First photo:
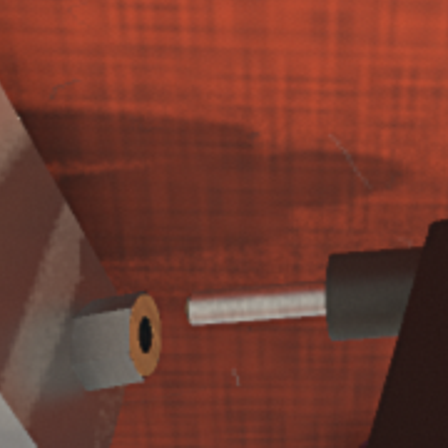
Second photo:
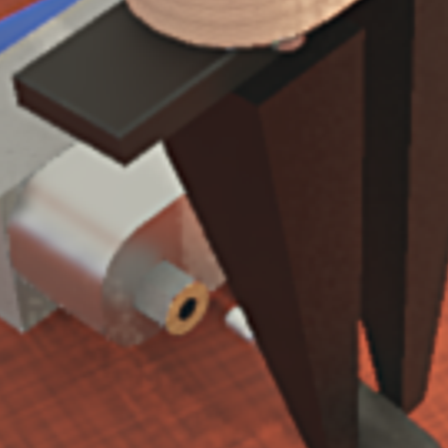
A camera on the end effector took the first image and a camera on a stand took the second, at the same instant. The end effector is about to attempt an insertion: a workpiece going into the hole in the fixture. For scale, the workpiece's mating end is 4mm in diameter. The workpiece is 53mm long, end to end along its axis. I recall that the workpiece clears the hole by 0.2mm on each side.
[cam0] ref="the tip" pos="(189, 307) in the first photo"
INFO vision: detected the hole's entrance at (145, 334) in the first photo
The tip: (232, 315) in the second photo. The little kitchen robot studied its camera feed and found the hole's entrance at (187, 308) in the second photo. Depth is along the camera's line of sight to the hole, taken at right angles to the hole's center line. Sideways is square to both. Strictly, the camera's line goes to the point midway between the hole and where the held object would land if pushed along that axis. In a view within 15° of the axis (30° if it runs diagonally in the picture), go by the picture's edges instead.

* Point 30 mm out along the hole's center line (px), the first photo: (375, 293)
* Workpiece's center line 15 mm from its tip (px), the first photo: (308, 298)
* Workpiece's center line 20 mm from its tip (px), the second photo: (310, 378)
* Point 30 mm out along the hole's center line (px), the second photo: (319, 394)
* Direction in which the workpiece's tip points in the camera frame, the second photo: [-0.69, -0.50, 0.53]
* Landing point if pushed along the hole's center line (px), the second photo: (202, 296)
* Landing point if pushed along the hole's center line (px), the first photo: (135, 317)

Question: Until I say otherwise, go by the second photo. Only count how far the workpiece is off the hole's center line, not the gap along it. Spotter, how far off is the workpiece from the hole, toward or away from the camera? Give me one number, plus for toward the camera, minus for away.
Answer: -1.8 mm

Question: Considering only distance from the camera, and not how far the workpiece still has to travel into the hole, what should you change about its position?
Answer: Move it closer to the camera

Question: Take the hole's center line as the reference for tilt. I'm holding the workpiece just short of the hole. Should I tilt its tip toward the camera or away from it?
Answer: Toward the camera.

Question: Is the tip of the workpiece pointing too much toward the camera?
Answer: No

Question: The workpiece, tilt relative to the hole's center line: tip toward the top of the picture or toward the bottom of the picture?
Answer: Up

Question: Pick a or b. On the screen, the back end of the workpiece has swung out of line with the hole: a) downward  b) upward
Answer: a

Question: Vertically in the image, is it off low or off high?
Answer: High

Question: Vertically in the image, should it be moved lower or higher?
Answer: Lower

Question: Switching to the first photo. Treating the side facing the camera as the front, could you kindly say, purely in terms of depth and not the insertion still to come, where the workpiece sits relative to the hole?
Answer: In front of it
